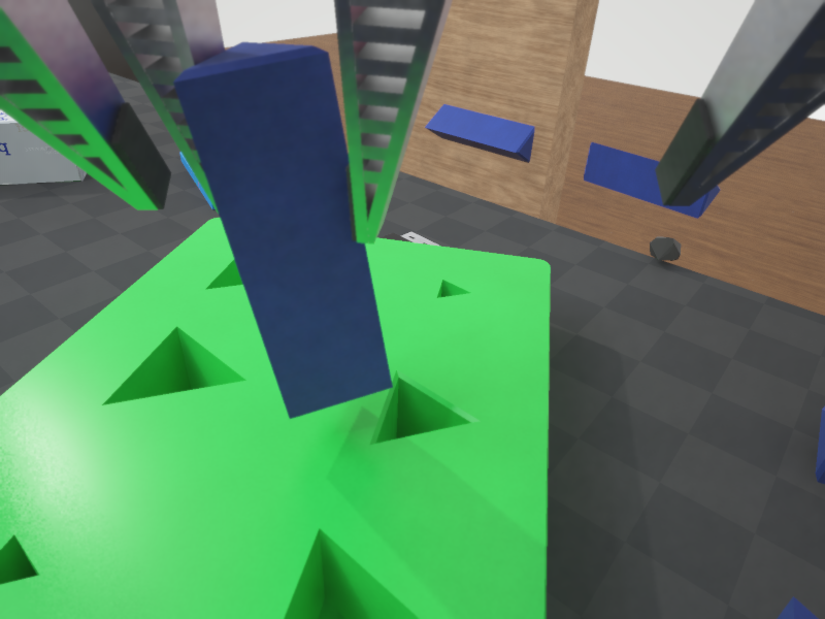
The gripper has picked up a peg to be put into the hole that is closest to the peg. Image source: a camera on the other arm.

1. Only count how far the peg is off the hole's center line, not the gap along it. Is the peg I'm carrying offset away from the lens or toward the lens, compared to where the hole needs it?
It's offset toward the lens.
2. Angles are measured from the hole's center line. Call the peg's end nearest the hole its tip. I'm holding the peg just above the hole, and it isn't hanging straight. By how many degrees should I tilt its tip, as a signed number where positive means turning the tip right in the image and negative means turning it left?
-9°
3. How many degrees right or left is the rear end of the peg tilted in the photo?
9° left.
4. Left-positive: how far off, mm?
18 mm
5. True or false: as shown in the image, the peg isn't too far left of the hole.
False
